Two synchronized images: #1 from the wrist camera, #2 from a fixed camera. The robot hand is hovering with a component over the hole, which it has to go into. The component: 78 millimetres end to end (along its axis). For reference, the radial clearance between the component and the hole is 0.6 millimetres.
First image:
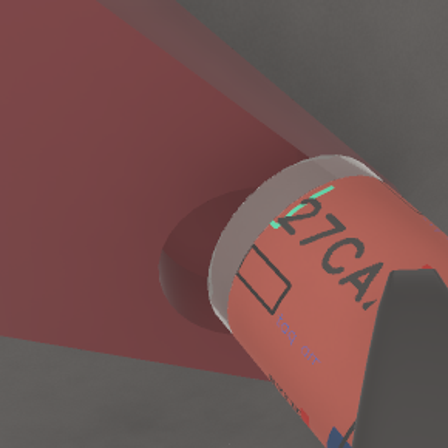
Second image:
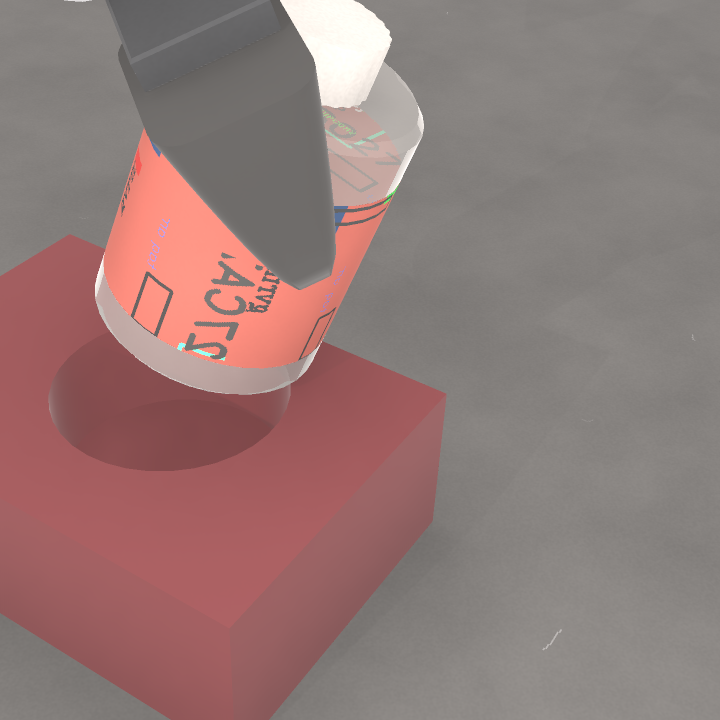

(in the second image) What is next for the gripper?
Tilt the component's back end 19.3 degrees left and 4.4 degrees away from the camera, pivoting on its leading end. Shift the component 9 mm left and 13 mm towards the camera. Then guide it straight in.
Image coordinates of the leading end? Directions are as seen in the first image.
(298, 251)
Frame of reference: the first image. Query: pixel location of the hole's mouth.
(262, 273)
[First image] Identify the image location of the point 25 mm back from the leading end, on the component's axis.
(361, 316)
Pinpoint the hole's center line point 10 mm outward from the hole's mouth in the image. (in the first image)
(271, 298)
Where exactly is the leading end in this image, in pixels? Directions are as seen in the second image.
(206, 319)
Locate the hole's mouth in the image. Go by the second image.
(171, 388)
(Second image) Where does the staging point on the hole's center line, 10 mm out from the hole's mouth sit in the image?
(168, 352)
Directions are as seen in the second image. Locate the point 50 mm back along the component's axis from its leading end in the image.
(279, 136)
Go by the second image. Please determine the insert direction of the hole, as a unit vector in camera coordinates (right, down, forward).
[-0.04, 0.79, 0.61]
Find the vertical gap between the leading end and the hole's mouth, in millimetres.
9 mm
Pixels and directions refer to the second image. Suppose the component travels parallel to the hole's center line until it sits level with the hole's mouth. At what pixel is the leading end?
(207, 349)
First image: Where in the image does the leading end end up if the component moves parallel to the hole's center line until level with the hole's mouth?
(288, 229)
